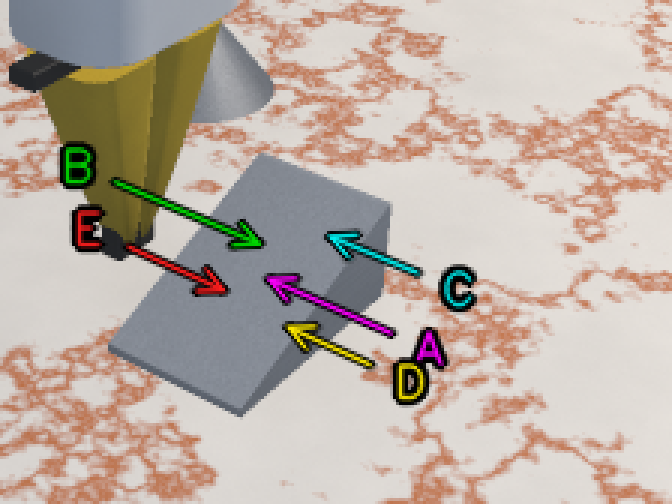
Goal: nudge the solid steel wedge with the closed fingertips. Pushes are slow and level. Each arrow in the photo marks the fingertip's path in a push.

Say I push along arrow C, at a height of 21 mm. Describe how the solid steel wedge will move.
It slides, and turns counterclockwise by about 15° (seen from above).
